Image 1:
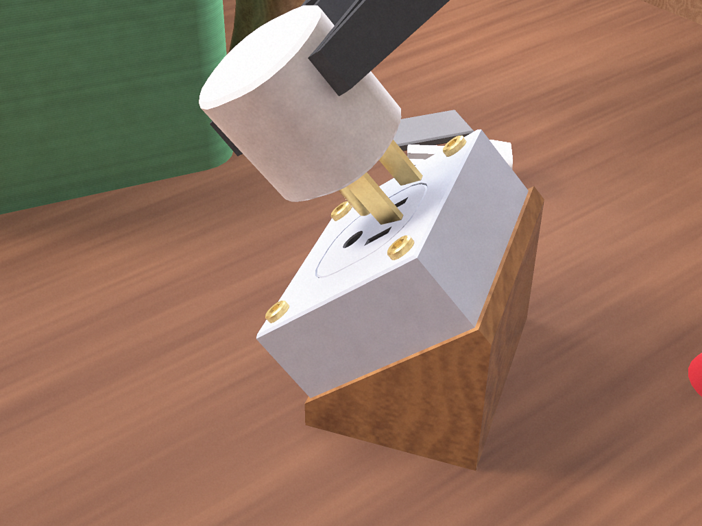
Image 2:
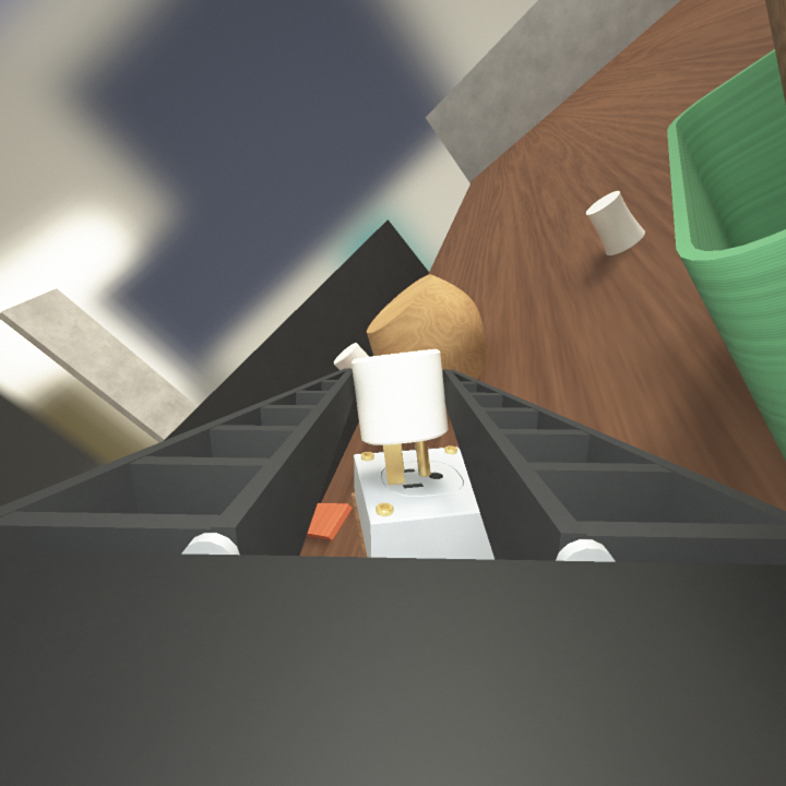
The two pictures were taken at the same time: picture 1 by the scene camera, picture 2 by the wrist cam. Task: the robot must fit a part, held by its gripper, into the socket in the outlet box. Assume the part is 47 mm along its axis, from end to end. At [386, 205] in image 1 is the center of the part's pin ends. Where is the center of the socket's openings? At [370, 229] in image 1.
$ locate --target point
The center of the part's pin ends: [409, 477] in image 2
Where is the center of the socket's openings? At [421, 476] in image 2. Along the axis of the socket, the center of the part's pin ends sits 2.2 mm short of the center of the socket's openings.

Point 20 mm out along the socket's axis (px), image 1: [316, 165]
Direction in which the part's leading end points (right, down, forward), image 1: [0.60, 0.65, 0.46]
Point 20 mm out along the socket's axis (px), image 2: [423, 429]
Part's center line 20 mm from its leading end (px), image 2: [403, 426]
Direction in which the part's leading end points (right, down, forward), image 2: [0.12, 0.99, 0.11]
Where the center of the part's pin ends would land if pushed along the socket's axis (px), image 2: [409, 482]
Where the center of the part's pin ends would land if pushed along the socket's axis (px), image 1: [392, 212]
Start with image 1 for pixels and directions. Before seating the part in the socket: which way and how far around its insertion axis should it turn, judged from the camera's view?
counterclockwise 12°
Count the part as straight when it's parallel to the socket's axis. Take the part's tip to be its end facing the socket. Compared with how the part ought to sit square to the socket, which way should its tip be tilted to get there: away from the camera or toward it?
Toward it
